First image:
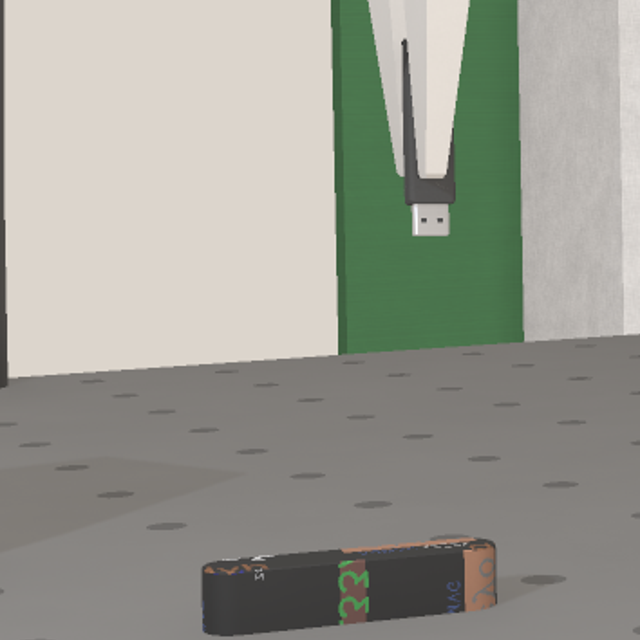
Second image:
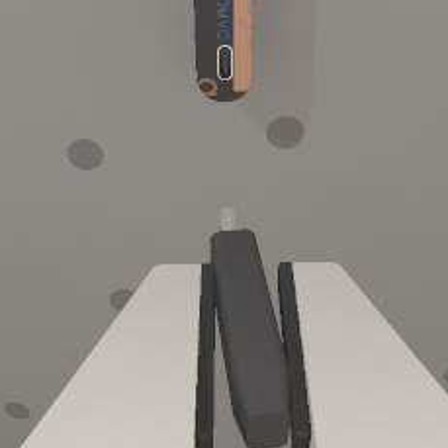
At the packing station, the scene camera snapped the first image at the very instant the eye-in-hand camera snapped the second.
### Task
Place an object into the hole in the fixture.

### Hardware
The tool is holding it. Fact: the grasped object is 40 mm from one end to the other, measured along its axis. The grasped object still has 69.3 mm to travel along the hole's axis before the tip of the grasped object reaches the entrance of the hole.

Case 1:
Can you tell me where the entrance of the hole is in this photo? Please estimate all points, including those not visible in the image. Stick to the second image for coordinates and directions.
[225, 62]

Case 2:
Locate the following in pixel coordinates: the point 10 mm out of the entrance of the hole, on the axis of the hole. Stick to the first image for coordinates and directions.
[444, 500]

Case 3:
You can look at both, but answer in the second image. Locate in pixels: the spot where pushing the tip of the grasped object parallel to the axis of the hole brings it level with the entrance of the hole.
[225, 55]

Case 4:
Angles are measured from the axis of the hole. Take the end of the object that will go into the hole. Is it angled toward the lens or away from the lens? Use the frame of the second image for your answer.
Toward the lens

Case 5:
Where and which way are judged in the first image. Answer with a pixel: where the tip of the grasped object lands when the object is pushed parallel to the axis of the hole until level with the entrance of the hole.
[437, 546]

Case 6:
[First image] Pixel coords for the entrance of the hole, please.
[445, 545]

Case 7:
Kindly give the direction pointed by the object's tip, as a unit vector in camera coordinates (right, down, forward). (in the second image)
[-0.11, -0.48, 0.87]

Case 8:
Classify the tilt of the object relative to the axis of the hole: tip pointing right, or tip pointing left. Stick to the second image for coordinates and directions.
left

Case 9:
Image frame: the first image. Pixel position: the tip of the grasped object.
[430, 235]

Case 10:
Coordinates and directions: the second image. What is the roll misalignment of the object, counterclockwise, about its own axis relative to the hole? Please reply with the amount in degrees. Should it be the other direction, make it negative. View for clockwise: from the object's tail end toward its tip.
0

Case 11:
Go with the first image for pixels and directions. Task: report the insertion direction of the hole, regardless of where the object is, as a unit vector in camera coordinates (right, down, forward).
[0.02, 1.00, 0.03]

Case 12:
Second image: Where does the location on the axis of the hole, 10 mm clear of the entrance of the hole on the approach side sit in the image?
[225, 80]

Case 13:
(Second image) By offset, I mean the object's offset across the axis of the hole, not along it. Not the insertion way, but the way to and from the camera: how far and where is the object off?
2.0 mm too close to the camera

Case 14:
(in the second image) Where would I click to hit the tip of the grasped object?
[226, 226]
